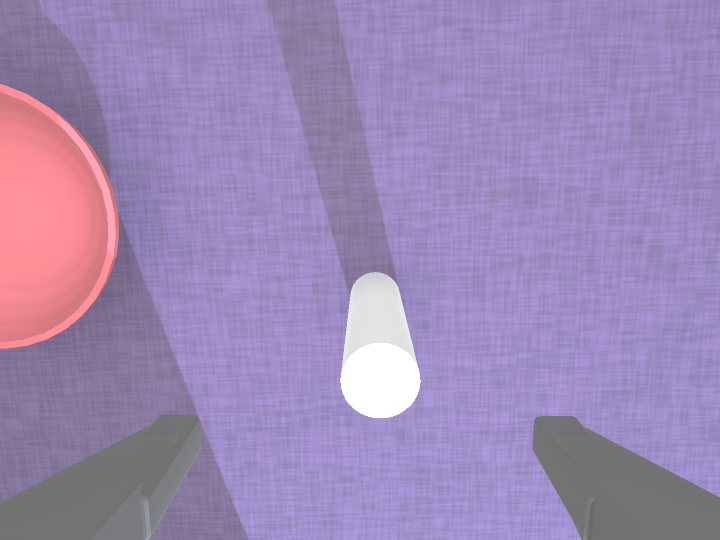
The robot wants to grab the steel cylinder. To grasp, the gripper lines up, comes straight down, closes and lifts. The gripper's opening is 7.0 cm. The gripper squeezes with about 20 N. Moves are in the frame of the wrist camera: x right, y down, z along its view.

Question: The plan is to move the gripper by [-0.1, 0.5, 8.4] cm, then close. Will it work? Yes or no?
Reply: No

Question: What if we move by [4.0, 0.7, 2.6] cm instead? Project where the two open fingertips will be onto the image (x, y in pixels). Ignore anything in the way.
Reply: [383, 428] and [655, 429]

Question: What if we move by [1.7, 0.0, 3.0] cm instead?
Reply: [296, 399] and [561, 400]

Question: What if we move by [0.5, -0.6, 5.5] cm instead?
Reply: [266, 360] and [492, 360]

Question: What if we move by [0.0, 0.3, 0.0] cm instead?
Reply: [201, 447] and [532, 448]
